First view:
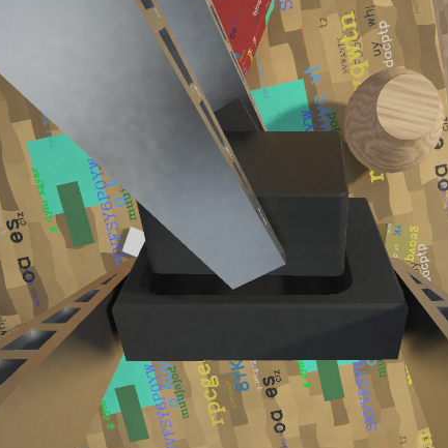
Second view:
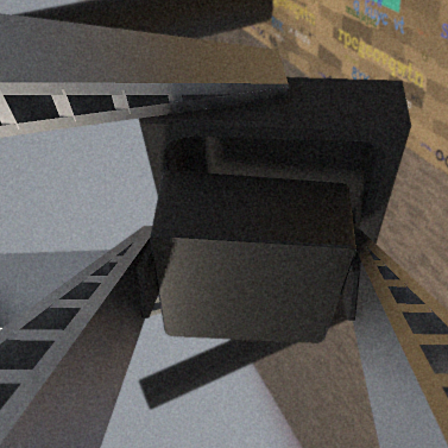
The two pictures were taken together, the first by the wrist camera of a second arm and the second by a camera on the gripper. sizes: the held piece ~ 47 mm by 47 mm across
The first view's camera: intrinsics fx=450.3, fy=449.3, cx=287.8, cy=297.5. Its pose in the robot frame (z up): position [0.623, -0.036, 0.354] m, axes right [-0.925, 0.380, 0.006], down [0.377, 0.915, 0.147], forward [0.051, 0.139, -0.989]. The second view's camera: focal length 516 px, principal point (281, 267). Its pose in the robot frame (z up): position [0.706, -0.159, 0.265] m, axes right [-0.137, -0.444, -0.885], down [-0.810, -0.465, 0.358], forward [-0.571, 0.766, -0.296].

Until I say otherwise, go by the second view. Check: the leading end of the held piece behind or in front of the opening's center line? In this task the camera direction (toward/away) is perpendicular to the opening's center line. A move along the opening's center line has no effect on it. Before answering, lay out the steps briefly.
The second view: leading end at (252, 235), opening at (274, 213)
The first view: leading end at (256, 231), opening at (250, 240)
Let g be the gap along the axis, d the offset away from the second view's camera, and s the offset to the right in the second view
s ≈ -6.1 mm
In the second view it looks 6.3 mm out along the axis: 0.76 g + 0.65 d + 0.02 s = 6.3
In the first view it looks 1.8 mm across the axis (right is positive): 1.0 d + 0.09 s = 1.8
Solving: g = 6.4 mm, d = 2.3 mm
Final answer: Behind
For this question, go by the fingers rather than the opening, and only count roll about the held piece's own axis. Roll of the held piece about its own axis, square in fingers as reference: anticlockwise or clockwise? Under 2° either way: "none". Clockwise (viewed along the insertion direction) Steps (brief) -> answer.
Across its leading end, its midline runs from (170, 230) to (331, 240)
Square in the fingers, that would run from (170, 234) to (332, 236)
So it's rolled about 4° clockwise
Final answer: Clockwise
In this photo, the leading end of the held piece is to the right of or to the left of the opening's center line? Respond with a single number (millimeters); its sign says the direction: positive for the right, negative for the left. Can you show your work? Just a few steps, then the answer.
Leading end at (252, 235), opening at (274, 213)
Gap along the axis ≈ 6.4 mm
Pushed straight in, it lands at (252, 218)
Its miss has a component of 21.1 px to the left
Scale that way ≈ 3.46 px/mm
Offset = 21.1 / 3.46 = 6.1 mm
Final answer: -6.1
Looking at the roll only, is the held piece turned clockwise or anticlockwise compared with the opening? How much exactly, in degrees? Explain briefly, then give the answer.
Across its leading end, its midline runs from (170, 230) to (331, 240)
Matched to the opening, that would run from (170, 234) to (332, 236)
So it's rolled about 4° clockwise
Final answer: Clockwise, 4°
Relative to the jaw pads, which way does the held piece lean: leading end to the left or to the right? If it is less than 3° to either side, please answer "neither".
neither
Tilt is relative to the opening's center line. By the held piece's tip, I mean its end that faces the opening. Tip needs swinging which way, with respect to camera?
Toward the camera.
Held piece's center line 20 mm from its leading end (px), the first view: (252, 161)
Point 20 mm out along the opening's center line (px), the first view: (247, 176)
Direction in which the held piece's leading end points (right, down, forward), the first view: [0.02, 0.81, 0.59]
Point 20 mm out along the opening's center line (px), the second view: (273, 271)
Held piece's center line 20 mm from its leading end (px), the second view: (249, 294)
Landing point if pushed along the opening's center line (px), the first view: (257, 250)
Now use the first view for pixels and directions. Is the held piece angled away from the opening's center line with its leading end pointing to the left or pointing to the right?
Right
